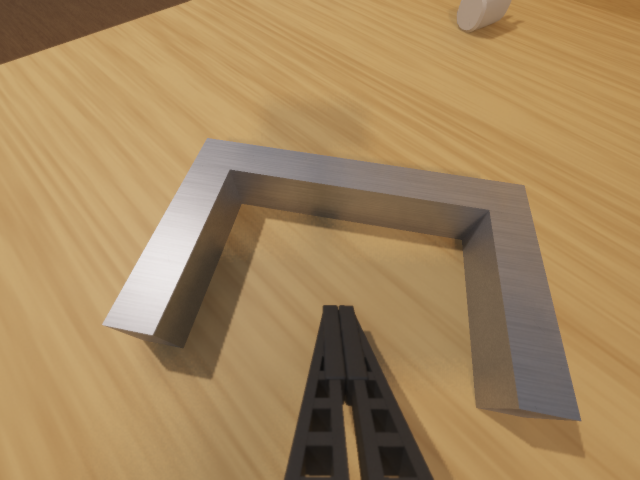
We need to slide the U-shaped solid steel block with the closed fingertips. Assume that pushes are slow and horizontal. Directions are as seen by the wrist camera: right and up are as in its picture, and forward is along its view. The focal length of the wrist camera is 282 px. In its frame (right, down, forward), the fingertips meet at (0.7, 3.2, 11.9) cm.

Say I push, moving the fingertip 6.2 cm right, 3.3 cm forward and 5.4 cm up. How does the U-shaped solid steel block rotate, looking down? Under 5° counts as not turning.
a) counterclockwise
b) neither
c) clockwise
a

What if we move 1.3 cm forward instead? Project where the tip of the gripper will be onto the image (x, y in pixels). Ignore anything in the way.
(335, 308)
